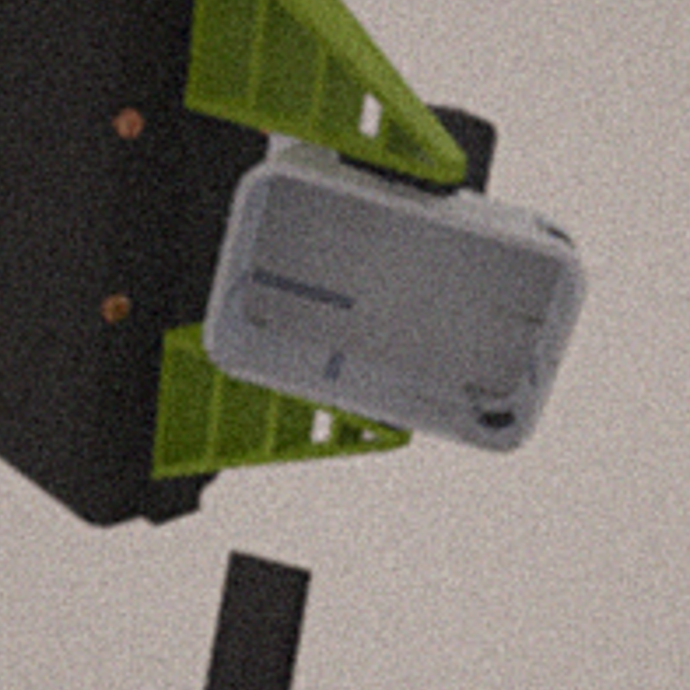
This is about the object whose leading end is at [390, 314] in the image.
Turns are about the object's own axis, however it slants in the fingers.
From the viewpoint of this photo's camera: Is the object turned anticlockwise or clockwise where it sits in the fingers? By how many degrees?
clockwise, 6 degrees

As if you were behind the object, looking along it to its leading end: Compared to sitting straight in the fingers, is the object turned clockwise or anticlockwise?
anticlockwise

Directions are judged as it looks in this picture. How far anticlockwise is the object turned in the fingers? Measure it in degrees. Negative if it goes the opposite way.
-6
